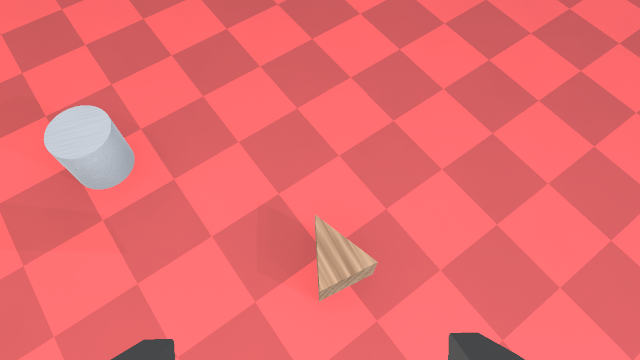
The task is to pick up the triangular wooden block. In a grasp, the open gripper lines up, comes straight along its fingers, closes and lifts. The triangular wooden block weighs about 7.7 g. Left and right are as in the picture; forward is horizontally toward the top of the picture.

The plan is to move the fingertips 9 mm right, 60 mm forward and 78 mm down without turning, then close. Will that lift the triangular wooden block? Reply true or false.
true

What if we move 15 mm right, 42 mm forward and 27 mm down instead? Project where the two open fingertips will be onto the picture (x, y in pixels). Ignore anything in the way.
(249, 254) and (452, 251)

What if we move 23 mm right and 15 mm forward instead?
(258, 310) and (515, 305)

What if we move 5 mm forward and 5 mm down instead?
(181, 345) and (440, 340)
